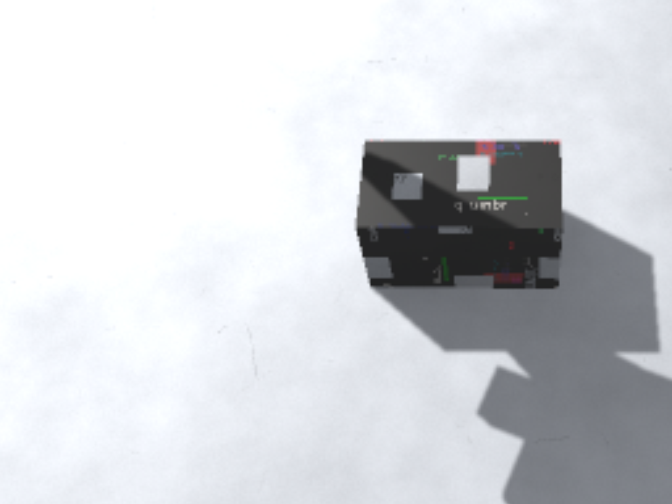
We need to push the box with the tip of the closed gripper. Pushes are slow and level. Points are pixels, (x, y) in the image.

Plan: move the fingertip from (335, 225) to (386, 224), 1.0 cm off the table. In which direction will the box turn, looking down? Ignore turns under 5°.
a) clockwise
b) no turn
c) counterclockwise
b
